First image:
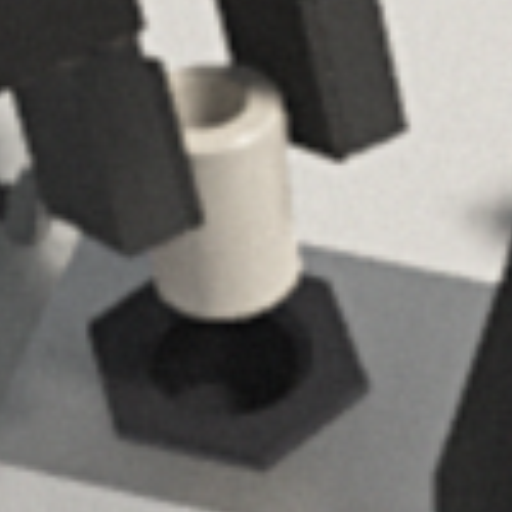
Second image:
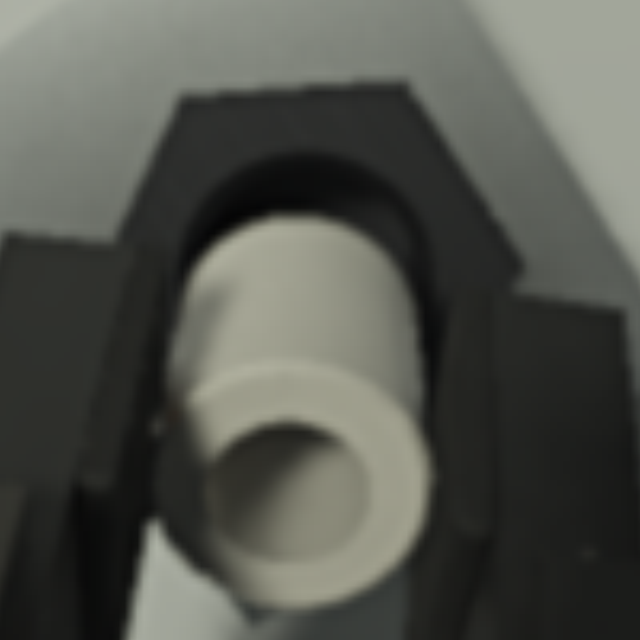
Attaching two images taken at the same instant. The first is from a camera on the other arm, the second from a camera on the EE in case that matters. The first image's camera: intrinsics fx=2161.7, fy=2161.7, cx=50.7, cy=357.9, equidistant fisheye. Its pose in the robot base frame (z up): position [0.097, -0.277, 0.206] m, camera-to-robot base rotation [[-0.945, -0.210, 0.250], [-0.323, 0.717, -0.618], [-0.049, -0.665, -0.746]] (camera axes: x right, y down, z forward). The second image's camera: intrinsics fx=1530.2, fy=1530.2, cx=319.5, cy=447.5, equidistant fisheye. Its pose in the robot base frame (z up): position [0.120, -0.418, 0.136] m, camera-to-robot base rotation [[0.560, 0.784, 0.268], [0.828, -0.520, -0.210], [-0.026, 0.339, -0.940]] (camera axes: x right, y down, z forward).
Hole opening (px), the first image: (226, 350)
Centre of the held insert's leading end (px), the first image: (226, 269)
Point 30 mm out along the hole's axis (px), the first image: (229, 157)
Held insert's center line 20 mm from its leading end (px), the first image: (207, 123)
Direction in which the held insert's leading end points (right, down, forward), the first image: [0.15, 0.74, 0.66]
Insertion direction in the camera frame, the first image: [0.05, 0.66, 0.75]
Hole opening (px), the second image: (305, 279)
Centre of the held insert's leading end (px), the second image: (297, 328)
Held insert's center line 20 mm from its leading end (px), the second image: (290, 472)
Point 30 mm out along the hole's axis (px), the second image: (287, 401)
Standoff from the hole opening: 13 mm
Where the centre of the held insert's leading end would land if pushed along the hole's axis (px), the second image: (304, 283)
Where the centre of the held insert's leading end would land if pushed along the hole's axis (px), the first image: (225, 348)

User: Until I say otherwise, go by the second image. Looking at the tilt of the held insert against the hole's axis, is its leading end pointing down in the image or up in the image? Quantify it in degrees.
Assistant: Up, 9°

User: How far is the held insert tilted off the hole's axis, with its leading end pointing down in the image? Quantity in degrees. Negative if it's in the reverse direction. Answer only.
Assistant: -9
